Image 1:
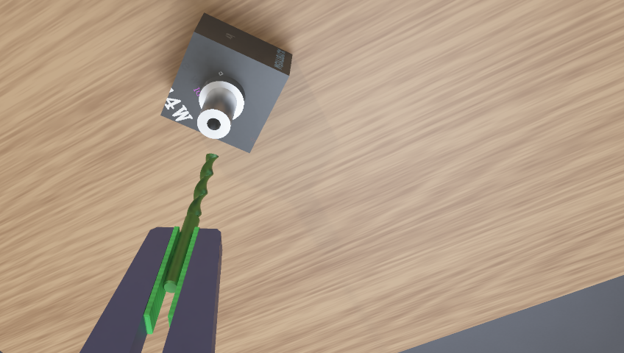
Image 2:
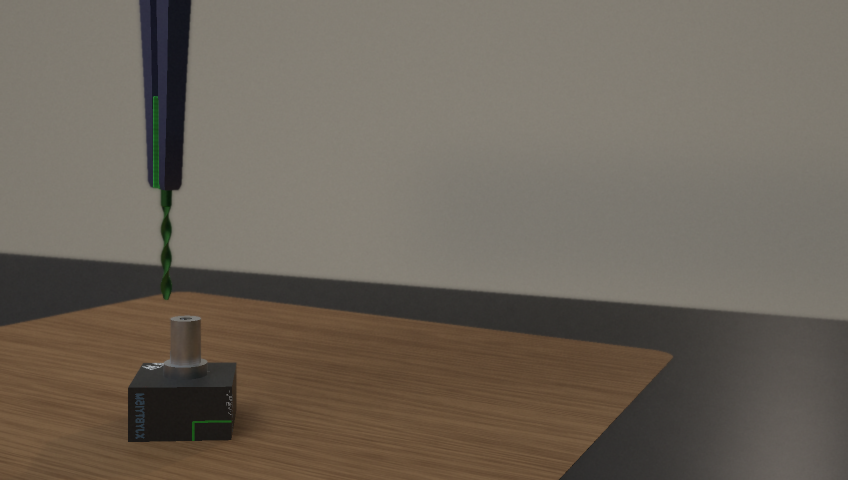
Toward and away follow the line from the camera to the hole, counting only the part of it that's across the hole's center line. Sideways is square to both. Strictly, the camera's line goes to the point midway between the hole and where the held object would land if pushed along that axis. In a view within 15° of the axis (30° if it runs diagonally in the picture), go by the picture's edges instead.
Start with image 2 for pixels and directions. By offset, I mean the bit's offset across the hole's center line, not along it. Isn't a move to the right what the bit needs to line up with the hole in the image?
Yes

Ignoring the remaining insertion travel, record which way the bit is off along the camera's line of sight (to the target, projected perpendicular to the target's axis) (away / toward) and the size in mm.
Toward, 2.3 mm

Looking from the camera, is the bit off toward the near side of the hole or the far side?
Near side
